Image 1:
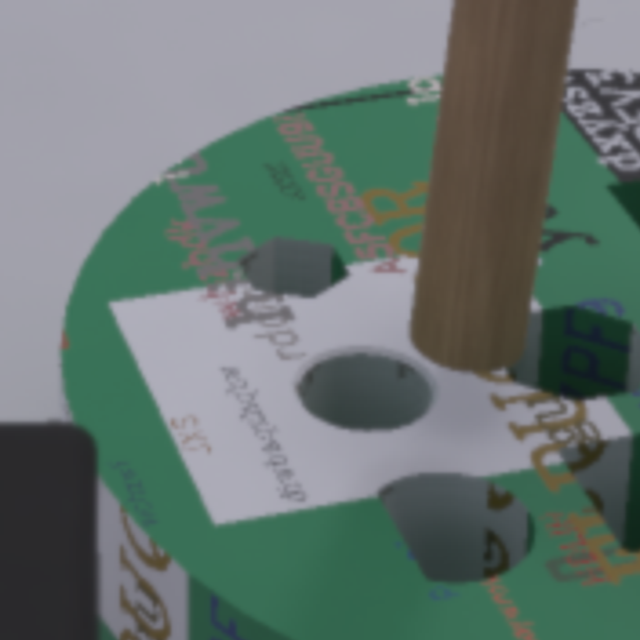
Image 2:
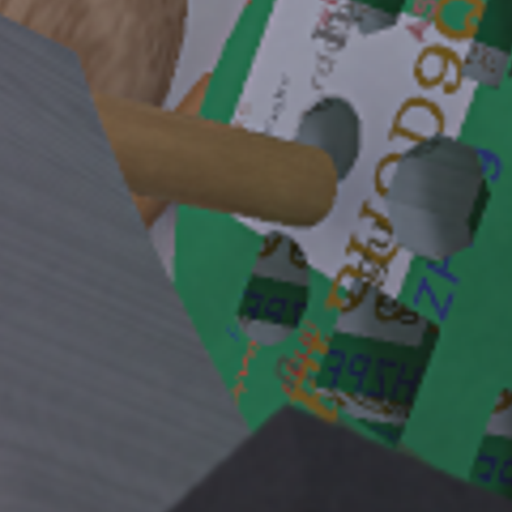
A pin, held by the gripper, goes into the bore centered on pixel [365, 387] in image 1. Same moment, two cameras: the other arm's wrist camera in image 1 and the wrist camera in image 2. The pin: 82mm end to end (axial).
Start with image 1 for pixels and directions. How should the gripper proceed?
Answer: Swing the pin's back end 4° left, pivoting on its tip. Shift the pin 10.4 mm left and 2.2 mm away from the camera. Then guide it straight in.
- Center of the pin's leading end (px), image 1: (466, 339)
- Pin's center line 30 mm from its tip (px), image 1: (502, 90)
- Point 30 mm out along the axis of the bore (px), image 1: (375, 146)
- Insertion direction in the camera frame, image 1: [0.00, 0.90, 0.43]
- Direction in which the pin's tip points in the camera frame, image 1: [-0.07, 0.90, 0.42]
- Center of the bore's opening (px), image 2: (323, 142)
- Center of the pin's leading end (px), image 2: (305, 186)
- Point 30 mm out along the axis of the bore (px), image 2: (172, 98)
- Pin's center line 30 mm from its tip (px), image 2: (151, 151)
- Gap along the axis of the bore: 8.5 mm
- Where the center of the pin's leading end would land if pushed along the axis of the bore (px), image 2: (347, 198)
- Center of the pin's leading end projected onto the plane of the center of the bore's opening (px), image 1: (462, 406)
